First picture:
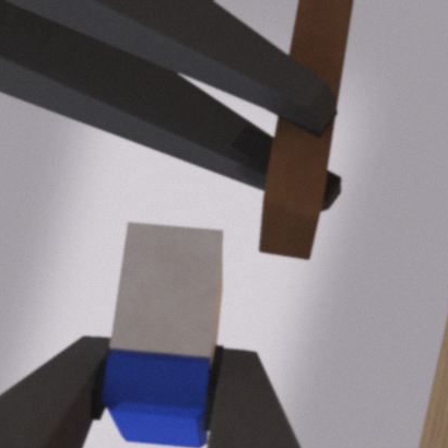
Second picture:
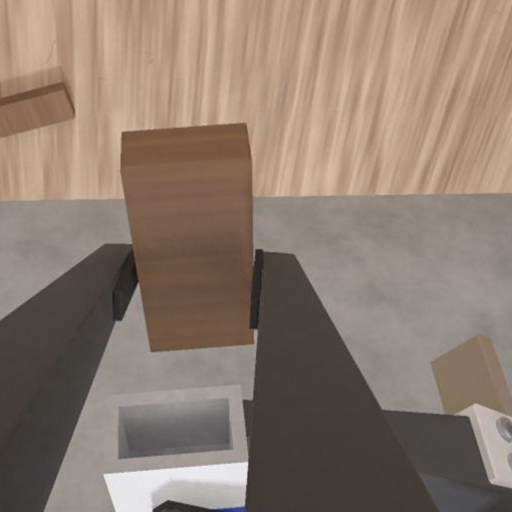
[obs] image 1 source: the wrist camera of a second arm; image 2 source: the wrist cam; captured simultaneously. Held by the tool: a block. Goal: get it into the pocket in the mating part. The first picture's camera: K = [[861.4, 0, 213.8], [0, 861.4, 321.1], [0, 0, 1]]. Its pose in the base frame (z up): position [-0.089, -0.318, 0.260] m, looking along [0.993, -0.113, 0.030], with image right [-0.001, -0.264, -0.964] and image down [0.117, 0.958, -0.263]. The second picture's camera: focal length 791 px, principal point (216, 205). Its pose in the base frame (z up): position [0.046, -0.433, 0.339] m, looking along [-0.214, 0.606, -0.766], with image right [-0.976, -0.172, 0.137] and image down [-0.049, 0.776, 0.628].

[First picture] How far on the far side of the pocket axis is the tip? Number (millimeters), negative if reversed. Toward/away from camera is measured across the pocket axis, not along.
-5

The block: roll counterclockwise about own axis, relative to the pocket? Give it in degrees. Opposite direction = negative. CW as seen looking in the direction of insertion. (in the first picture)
0

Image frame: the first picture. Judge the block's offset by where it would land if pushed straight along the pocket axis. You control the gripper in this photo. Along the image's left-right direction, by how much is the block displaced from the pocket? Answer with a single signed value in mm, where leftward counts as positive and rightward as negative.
-14 mm

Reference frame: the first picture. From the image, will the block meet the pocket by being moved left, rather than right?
Yes

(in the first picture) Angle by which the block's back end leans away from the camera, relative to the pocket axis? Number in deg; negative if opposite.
0

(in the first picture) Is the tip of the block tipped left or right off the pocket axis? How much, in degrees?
Left, 5 deg

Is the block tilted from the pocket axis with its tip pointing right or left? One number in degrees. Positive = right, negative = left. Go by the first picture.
-5

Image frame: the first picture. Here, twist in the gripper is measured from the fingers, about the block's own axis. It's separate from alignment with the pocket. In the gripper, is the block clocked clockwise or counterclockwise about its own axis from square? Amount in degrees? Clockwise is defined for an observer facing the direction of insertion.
Counterclockwise, 9 deg
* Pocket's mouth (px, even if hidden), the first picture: (179, 258)
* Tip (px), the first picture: (287, 233)
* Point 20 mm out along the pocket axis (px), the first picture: (194, 130)
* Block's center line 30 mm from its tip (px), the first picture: (318, 45)
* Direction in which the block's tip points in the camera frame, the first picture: [-0.18, 0.93, -0.33]
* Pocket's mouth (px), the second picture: (174, 427)
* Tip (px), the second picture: (201, 330)
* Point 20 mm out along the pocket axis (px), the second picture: (164, 356)
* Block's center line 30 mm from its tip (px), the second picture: (188, 187)
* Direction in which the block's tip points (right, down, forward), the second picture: [0.04, 0.71, 0.70]
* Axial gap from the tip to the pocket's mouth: 3 mm
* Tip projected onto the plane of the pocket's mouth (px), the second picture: (202, 339)
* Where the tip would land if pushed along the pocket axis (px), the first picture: (286, 252)

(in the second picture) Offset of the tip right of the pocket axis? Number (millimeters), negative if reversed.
5

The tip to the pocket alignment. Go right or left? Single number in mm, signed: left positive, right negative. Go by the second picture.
5
